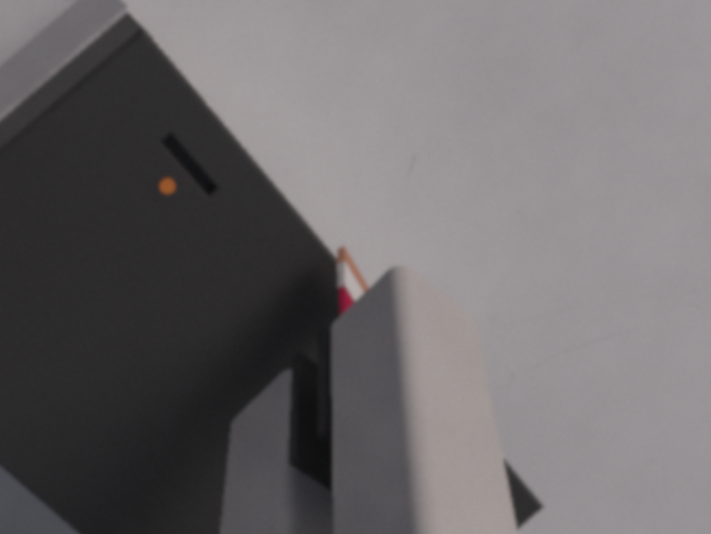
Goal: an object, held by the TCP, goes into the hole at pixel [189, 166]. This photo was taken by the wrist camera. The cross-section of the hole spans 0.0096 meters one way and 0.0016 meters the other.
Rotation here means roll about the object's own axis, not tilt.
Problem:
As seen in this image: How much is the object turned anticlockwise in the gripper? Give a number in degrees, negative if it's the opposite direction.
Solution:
-22

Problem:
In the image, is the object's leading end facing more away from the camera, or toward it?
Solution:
away

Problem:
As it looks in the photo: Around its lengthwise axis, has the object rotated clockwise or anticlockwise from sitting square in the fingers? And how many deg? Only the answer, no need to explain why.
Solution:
clockwise, 22°

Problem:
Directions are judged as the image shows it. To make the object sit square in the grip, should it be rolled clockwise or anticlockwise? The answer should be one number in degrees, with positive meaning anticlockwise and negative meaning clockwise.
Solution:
22
